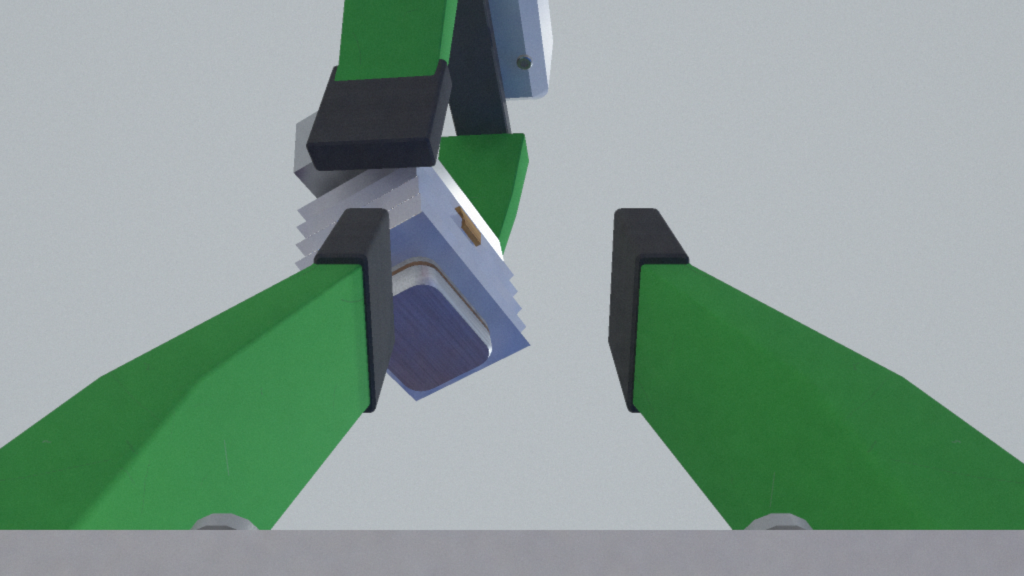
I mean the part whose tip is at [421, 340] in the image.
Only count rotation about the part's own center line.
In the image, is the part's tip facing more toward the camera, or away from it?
Toward
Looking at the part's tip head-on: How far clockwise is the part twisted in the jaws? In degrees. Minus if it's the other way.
-19
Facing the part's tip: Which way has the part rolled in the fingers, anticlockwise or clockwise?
Anticlockwise
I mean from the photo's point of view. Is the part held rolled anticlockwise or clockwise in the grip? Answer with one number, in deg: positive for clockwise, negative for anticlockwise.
-19
